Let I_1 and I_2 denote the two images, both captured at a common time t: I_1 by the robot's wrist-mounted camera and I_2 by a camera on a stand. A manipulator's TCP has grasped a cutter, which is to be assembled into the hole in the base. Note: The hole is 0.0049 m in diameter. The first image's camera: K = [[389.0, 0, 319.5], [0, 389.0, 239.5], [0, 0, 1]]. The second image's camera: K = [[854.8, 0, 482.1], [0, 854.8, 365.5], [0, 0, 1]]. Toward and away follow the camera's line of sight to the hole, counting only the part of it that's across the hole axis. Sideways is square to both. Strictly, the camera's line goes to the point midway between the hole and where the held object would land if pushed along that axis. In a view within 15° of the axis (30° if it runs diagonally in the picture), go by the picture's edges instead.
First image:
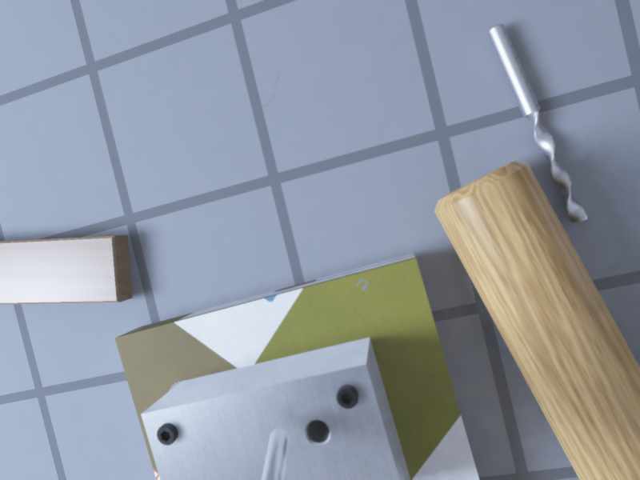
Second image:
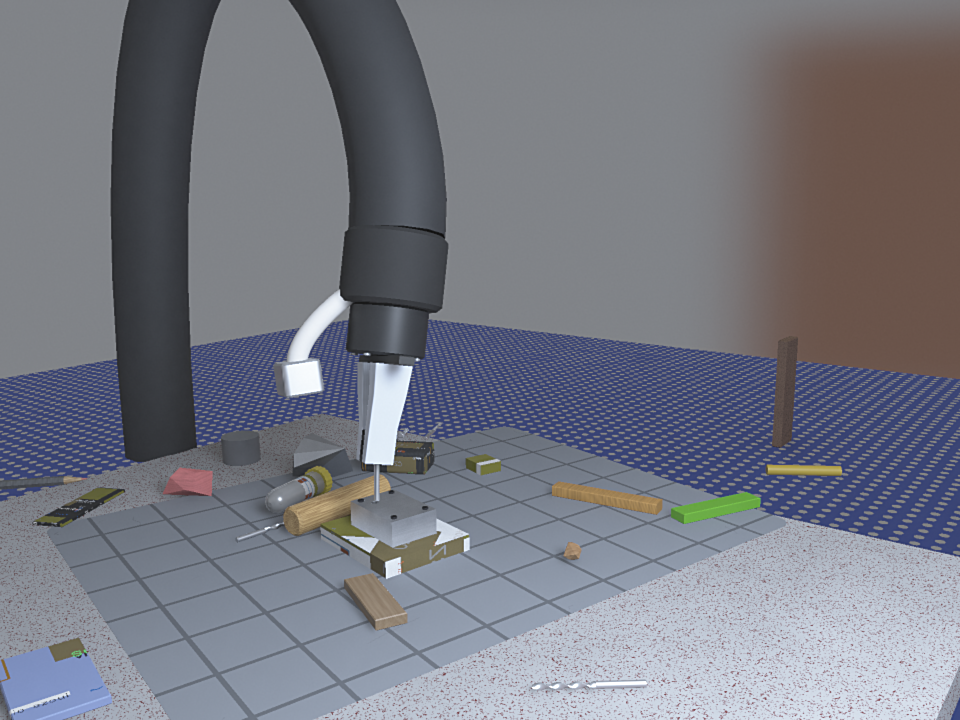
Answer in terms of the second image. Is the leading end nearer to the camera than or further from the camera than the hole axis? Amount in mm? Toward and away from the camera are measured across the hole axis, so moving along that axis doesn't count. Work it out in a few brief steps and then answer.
The second image: leading end at (376, 500), hole at (375, 502)
The first image: leading end at (279, 435), hole at (317, 432)
Let g be the gap along the axis, d the offset away from the second image's camera, and s the offset to the right in the second image
s ≈ 1.1 mm
In the second image it looks 1.1 mm out along the axis: 0.94 g + 0.35 d = 1.1
In the first image it looks -7.1 mm across the axis (right is positive): 1.0 d + 0.02 s = -7.1
Solving: g = 3.8 mm, d = -7.1 mm
Answer: Nearer, 7.1 mm
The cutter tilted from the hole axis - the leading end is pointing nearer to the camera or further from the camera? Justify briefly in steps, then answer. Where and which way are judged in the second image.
If it were straight, the cutter would be seen about 70° from end-on
It's seen about 80° from end-on
Its tail end leans 80 - 70 = 10° further from the camera, so its leading end points nearer to the camera
Answer: Nearer
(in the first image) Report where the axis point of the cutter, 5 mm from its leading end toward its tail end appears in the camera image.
(277, 452)
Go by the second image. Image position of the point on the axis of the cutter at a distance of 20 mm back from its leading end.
(376, 472)
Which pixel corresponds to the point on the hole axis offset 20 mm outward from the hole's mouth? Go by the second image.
(374, 475)
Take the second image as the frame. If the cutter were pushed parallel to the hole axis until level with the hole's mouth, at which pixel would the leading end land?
(376, 505)
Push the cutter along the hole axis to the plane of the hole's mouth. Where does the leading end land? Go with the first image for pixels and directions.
(284, 425)
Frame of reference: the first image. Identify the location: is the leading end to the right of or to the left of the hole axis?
Left
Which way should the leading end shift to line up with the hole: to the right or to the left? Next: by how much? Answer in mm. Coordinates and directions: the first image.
Right, 7.0 mm
